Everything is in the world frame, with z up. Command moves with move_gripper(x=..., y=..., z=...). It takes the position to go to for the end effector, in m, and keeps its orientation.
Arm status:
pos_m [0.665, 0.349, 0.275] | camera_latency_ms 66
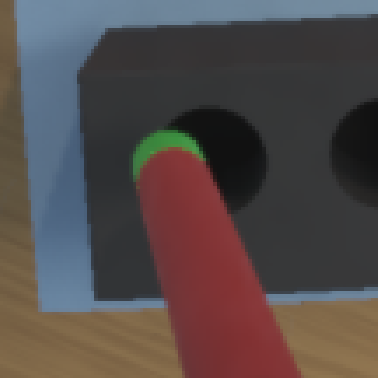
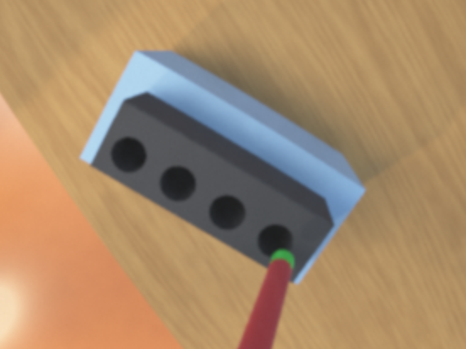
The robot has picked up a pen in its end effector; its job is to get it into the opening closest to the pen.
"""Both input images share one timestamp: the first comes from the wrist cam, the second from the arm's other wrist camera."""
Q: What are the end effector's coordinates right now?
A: [0.665, 0.349, 0.275]
